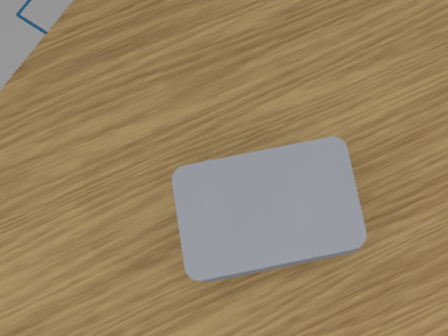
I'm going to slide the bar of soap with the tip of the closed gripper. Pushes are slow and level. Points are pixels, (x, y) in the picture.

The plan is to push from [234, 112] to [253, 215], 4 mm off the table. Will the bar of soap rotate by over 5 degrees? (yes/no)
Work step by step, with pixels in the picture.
In the picture, it goes mostly down.
The center of mass is at [270, 210].
The push's line passes left of the center of mass.
Pushing down, left of the center of mass, turns it counterclockwise.
Answer: yes
